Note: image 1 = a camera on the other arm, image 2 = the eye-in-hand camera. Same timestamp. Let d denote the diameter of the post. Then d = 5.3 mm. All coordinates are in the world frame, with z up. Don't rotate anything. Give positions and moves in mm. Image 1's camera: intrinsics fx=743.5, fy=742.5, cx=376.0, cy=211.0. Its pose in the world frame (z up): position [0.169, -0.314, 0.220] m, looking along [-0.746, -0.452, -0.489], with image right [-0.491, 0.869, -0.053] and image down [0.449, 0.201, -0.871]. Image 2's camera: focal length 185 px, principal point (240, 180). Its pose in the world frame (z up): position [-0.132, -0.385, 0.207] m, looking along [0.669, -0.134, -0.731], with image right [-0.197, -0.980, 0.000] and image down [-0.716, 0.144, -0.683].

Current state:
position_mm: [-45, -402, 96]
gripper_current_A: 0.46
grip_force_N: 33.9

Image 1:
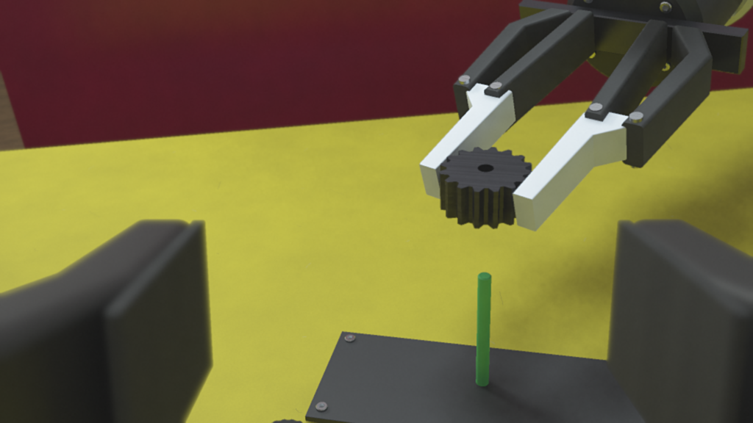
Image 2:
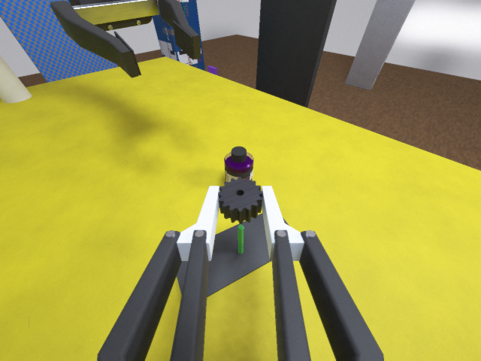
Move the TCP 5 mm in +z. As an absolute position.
[-45, -402, 101]

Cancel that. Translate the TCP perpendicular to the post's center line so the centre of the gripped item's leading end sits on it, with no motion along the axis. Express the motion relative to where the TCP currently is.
[-1, 0, 0]
